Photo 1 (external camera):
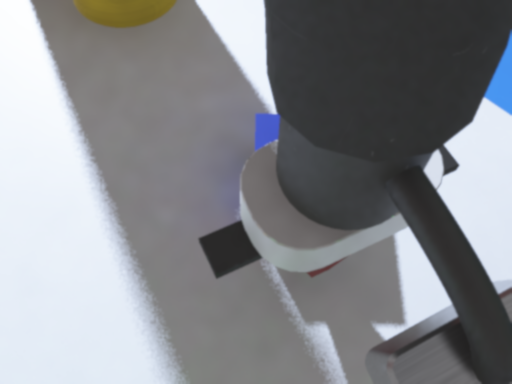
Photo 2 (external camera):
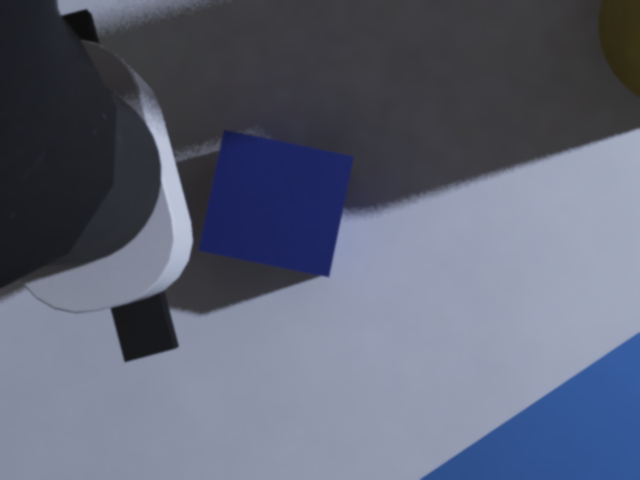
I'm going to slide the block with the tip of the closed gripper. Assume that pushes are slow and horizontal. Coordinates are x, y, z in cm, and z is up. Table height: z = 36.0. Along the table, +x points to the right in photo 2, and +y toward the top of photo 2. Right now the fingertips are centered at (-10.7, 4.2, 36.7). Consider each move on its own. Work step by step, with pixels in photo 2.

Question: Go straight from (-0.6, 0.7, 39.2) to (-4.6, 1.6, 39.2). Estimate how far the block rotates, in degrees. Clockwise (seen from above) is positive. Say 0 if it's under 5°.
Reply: Center of mass: (279, 206)
Path: (371, 274) to (282, 256)
Looking along the push, its line passes 2.3 cm left of the center of mass.
Pushing on the left turns it clockwise.
Answer: 31

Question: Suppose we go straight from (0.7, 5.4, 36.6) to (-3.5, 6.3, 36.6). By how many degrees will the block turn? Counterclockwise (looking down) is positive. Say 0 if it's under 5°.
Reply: Center of mass: (279, 206)
Path: (391, 180) to (308, 163)
Looking along the push, its line passes 2.5 cm right of the center of mass.
Pushing on the right turns it counterclockwise.
Answer: 33
